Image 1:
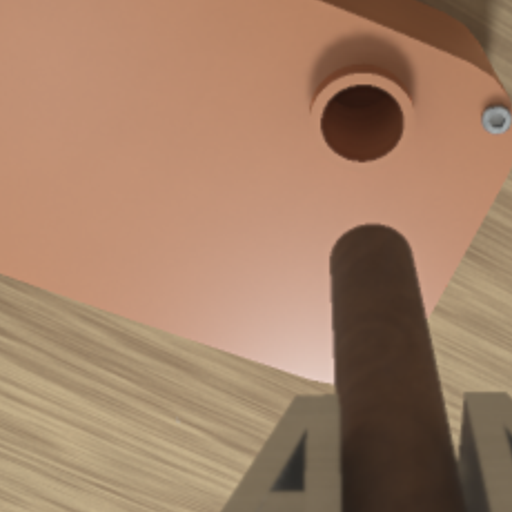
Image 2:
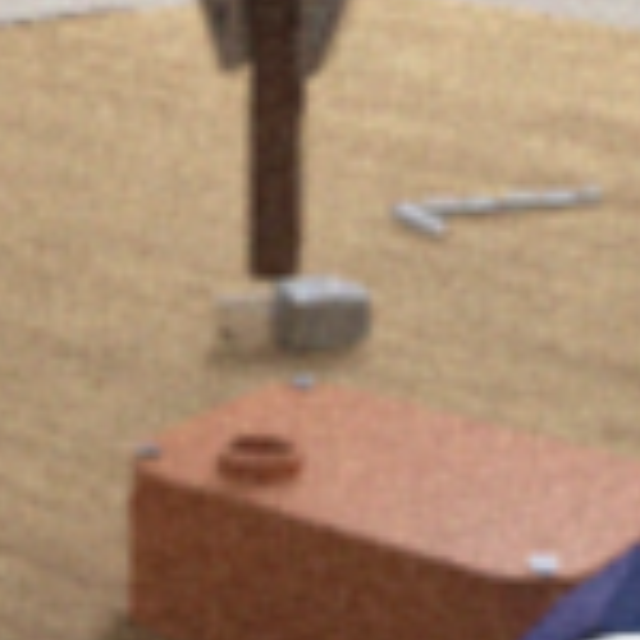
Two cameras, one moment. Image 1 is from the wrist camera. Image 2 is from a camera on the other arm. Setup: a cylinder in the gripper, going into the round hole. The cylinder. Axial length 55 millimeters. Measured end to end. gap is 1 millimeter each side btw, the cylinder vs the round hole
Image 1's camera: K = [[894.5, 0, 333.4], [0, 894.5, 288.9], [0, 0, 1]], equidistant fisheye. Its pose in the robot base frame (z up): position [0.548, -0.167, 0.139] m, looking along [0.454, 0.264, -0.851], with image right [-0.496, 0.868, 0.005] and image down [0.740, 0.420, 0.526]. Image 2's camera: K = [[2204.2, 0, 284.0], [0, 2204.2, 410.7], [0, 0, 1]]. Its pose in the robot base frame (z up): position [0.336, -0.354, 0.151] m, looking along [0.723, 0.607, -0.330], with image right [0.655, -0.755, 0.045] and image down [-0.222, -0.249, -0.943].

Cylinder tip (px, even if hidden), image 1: (371, 259)
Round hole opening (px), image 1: (362, 123)
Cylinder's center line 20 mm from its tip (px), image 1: (384, 367)
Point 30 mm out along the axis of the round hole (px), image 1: (372, 233)
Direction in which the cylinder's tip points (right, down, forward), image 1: [-0.02, -0.49, 0.87]
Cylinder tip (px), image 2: (273, 275)
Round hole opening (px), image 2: (260, 446)
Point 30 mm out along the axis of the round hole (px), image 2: (268, 262)
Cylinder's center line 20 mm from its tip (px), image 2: (275, 149)
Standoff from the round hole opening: 27 mm
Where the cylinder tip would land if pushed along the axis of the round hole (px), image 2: (266, 436)
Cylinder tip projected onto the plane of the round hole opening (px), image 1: (362, 158)

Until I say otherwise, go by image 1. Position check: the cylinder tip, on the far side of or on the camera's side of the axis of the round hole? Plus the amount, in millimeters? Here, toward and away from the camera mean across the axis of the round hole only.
5 mm to the far side

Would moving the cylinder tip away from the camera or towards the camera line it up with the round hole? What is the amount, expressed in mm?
5 mm towards

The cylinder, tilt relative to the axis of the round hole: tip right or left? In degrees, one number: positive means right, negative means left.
-1

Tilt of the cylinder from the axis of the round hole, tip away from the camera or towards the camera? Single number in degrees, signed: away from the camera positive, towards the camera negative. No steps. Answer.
2

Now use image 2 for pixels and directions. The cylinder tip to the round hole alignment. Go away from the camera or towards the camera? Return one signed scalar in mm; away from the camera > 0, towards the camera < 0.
-5

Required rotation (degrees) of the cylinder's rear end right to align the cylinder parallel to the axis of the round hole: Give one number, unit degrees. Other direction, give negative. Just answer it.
1
